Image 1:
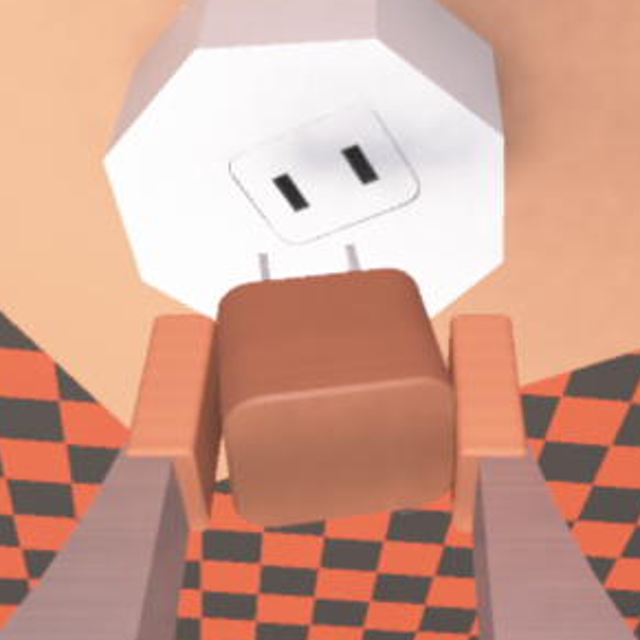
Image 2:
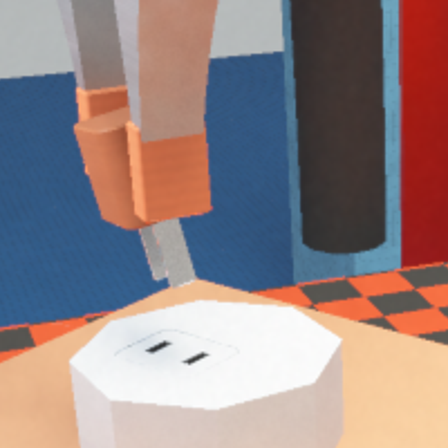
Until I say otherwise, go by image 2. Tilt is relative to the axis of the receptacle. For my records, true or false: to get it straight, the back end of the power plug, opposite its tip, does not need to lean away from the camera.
True
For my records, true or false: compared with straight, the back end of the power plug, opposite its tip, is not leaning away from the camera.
False
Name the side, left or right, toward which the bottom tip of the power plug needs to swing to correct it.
left
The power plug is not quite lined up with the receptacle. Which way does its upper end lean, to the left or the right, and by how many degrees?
To the left, 12°
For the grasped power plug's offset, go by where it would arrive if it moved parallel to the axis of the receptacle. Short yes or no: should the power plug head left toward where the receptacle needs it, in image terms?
Yes
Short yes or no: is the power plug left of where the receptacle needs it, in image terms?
No
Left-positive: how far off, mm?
-1.1 mm
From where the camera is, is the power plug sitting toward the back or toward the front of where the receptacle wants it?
front
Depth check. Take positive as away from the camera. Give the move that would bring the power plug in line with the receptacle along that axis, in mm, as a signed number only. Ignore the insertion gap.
+1.6
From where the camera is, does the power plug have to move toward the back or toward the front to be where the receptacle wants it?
back
